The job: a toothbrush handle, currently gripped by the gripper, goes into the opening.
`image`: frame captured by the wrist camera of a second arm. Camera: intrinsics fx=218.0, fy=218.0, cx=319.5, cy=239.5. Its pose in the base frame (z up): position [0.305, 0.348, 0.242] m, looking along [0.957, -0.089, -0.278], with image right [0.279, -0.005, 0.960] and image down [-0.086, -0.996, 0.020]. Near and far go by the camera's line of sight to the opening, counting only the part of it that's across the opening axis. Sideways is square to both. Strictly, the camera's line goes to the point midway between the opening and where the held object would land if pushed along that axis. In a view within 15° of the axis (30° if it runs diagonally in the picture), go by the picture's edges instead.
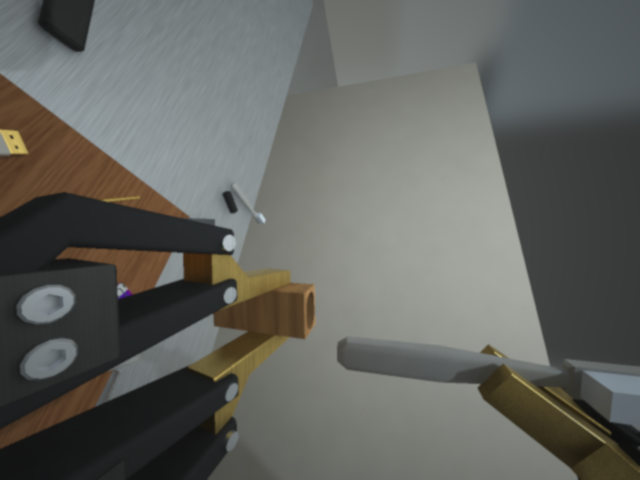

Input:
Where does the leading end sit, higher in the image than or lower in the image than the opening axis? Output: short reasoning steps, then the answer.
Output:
Leading end at [337, 351], opening at [310, 310]
Gap along the axis ≈ 10.8 mm
Pushed straight in, it lands at [312, 347]
Its miss has a component of 36.8 px down in the image
Scale that way ≈ 2.58 px/mm
Offset = 36.8 / 2.58 = 14.3 mm
Answer: Lower
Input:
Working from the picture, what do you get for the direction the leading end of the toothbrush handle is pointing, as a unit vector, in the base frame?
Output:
[-0.06, -0.01, -1.00]
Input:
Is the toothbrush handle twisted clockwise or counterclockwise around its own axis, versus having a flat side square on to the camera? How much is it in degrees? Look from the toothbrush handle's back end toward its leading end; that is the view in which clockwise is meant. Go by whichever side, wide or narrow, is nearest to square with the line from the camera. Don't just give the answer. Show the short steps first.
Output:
Across its leading end, its midline runs from [337, 342] to [337, 360]
Square to the camera, that would run from [338, 341] to [337, 362]
So it's rolled about 32° counterclockwise
Answer: Counterclockwise, 32°
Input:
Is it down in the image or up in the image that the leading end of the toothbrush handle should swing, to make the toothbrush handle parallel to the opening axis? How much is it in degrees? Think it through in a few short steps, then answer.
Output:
Leading end at [337, 351]
50 mm back along its center line: [475, 367]
If it were straight, that would be at [479, 373]
The difference has a component of 4.7 px up in the image
At about 3.26 px/mm, that's 4.7 / 3.26 = 1.4 mm
Its back end leans asin(1.4 / 50) = 2° that way, so its leading end points down in the image
Answer: Up, 2°
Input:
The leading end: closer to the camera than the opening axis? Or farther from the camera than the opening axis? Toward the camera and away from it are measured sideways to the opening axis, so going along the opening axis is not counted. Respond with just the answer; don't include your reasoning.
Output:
Farther
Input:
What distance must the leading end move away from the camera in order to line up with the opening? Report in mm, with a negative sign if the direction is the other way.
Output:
-9.9
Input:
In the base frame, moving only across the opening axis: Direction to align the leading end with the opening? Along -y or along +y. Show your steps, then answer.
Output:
Move down in the image ≈ -14.2 mm, along [-0.48, -0.88, 0.01]
Move farther from the camera ≈ -9.9 mm, along [0.88, -0.48, 0.01]
y: -14.2 × -0.88 + -9.9 × -0.48 = 17.2 mm
Answer: +y
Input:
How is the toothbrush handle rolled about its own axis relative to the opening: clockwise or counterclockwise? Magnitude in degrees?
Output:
0°
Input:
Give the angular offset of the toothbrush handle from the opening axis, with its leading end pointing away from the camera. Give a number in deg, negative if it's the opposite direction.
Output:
-3
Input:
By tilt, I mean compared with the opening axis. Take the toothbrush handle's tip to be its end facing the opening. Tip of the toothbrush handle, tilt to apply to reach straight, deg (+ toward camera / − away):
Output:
-3°
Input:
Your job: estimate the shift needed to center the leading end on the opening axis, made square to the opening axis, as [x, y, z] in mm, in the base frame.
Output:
[-1.9, 17.2, -0.2]
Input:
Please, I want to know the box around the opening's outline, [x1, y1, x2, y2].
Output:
[306, 291, 314, 329]
